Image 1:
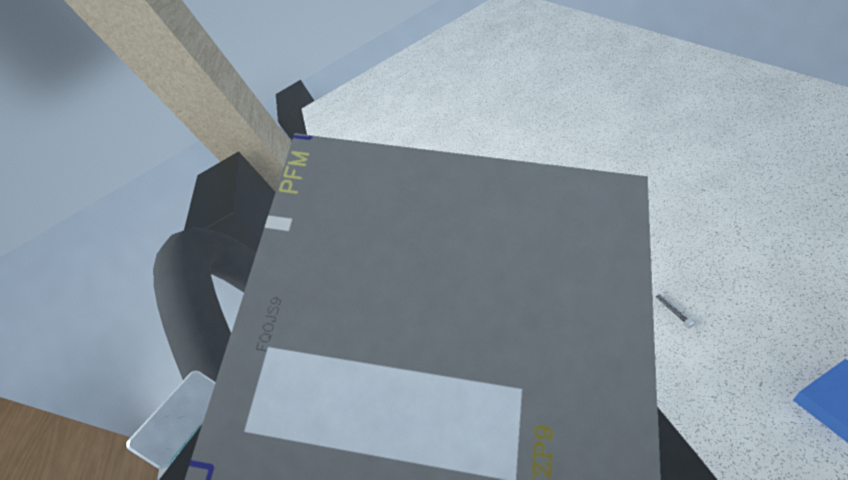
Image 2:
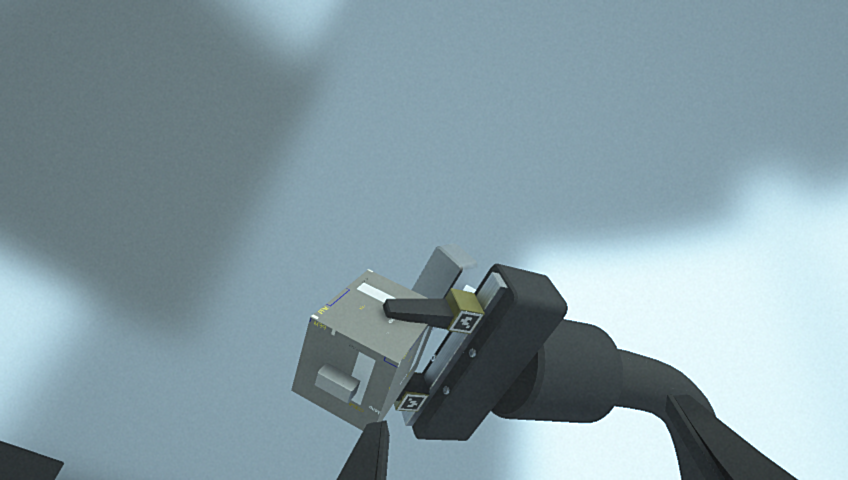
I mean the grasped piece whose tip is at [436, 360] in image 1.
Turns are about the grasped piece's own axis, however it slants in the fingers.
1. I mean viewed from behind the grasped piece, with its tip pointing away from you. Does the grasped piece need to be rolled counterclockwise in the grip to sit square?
Yes
